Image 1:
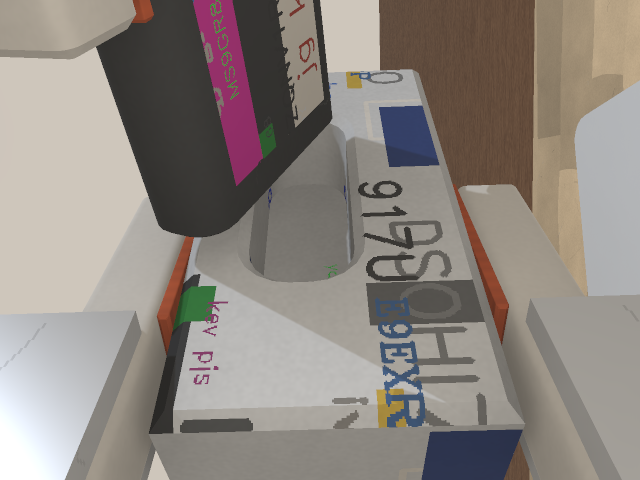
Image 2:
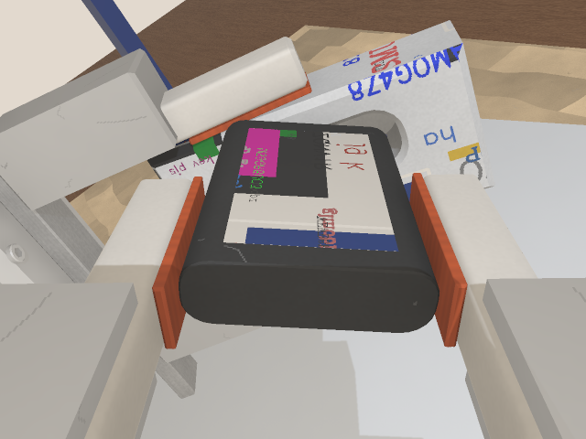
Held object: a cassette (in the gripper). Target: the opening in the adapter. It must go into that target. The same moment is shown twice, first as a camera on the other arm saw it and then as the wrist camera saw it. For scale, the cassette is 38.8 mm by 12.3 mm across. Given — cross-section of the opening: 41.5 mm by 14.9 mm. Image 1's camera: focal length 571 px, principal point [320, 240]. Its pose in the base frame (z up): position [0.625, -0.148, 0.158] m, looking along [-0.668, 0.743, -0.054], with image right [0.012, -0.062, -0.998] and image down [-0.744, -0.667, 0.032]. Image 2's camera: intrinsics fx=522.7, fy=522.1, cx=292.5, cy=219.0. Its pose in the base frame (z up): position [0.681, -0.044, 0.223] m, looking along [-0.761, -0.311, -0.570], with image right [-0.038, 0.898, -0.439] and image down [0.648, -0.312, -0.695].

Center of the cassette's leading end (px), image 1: [254, 162]
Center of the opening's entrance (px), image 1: [302, 180]
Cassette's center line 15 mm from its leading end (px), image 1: [235, 67]
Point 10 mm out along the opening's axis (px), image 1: [298, 125]
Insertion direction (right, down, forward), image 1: [0.04, 0.74, 0.67]
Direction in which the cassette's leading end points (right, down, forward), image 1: [0.11, 0.79, 0.61]
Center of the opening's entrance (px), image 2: [319, 161]
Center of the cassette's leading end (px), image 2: [306, 147]
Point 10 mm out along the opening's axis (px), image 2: [318, 183]
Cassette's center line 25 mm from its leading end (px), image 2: [307, 200]
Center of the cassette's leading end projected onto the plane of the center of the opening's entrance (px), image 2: [307, 138]
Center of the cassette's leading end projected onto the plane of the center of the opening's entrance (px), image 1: [257, 183]

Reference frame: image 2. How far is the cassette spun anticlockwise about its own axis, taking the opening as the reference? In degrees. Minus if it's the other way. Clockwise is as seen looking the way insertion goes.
-25.7

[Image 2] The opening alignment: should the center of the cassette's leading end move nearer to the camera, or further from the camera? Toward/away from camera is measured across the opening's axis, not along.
Further

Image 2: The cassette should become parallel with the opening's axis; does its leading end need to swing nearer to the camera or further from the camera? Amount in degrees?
5.7° nearer

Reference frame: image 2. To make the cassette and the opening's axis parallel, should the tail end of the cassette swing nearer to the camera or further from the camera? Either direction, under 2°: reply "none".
Further

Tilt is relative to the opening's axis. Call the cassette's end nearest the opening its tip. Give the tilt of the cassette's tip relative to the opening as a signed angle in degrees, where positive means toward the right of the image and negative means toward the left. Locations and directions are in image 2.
-2.3°

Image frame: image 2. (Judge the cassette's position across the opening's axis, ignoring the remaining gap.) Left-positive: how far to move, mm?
-3.3 mm

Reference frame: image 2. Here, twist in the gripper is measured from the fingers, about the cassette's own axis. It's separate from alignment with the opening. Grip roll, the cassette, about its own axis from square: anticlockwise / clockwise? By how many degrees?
4.5° clockwise
